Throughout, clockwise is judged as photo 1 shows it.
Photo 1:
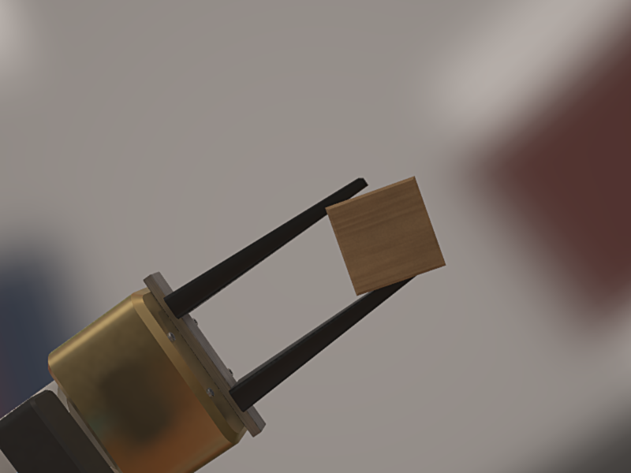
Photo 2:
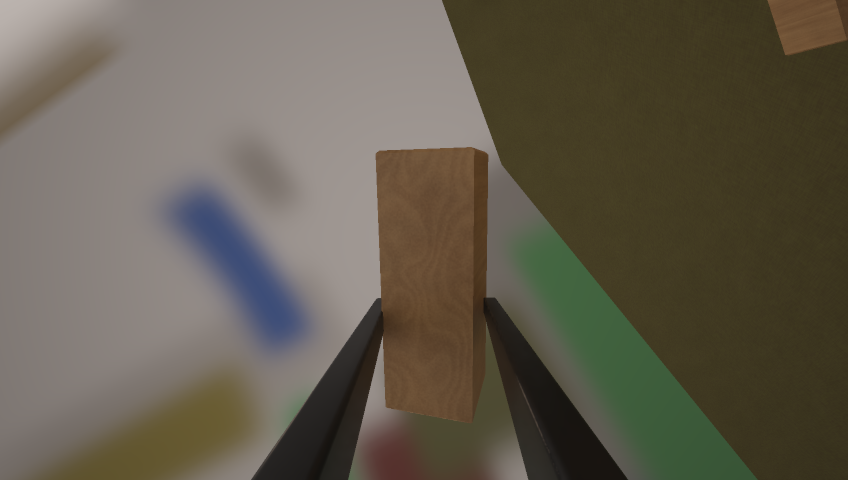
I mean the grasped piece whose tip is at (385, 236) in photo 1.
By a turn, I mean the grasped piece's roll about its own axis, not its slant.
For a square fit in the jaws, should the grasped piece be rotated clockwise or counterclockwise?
counterclockwise
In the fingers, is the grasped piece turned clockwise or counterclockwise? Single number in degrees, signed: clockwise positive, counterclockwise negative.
16
